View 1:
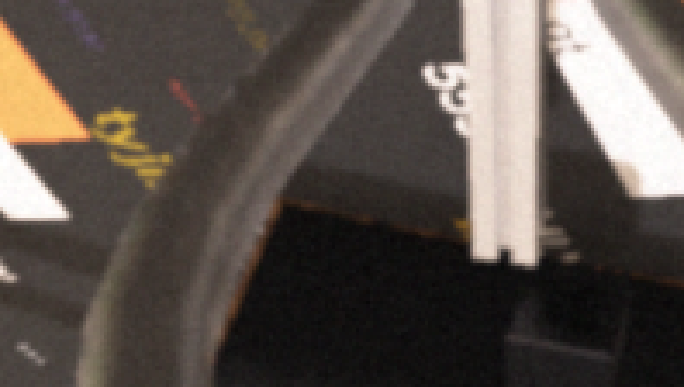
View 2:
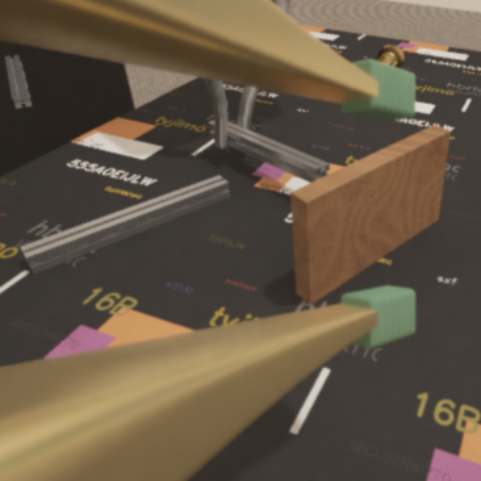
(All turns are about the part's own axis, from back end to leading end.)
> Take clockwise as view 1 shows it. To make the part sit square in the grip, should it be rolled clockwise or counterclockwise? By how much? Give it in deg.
9° counterclockwise
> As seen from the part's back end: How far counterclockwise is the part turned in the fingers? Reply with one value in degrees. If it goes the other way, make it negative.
-9
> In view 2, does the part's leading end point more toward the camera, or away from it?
Toward
